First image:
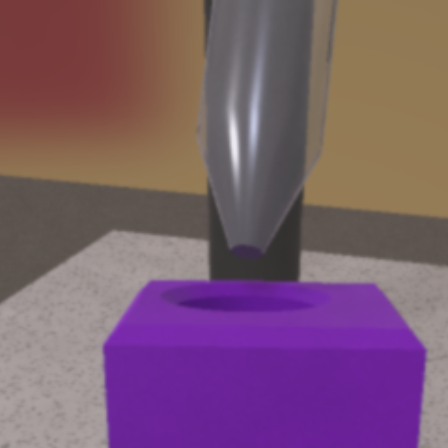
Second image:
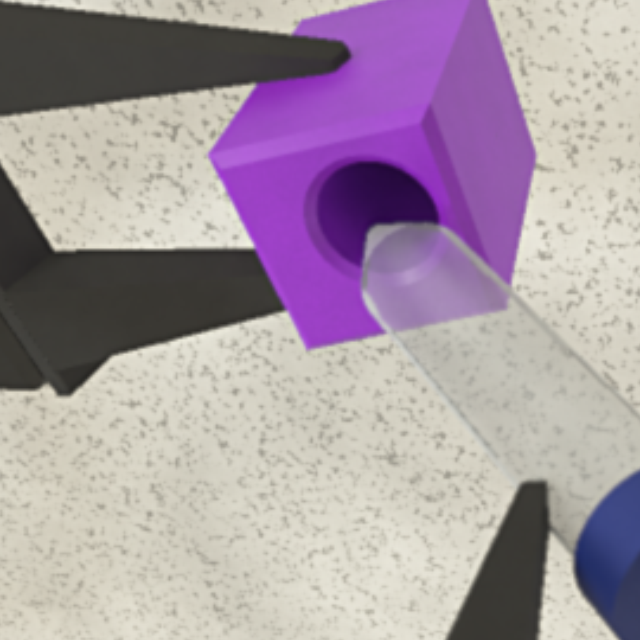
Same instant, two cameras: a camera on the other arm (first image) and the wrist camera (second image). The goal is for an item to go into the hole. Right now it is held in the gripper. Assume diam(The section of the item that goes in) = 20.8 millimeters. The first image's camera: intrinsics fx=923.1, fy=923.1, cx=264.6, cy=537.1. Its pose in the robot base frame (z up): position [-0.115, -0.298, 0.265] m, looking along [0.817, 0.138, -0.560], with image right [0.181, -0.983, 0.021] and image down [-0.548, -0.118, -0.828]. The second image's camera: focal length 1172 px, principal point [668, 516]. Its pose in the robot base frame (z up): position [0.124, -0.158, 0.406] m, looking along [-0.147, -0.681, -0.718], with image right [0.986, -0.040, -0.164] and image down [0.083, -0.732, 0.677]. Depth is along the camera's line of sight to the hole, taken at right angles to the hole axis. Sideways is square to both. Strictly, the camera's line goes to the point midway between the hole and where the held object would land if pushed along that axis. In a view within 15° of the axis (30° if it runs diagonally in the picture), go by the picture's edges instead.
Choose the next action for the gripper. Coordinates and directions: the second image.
Swing the item's back end 27° left and 17° to the far side, pivoting on its tip. Move the item 1.6 mm left and 1.3 mm to the far side. Then push it straight in.
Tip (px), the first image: [246, 251]
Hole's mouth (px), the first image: [246, 296]
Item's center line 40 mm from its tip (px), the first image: [273, 24]
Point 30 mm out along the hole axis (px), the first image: [247, 91]
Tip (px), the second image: [380, 238]
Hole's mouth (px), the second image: [376, 223]
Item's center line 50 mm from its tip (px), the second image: [491, 358]
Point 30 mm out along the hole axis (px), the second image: [344, 303]
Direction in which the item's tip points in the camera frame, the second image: [-0.52, -0.55, 0.66]
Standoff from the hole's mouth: 6.7 mm
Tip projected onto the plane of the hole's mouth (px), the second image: [386, 221]
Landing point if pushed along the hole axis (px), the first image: [246, 293]

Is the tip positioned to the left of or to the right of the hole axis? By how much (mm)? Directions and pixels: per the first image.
0.0 mm

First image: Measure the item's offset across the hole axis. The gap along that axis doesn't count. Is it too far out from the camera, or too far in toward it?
Too far out from the camera, 2.1 mm.

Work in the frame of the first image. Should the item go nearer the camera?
Yes
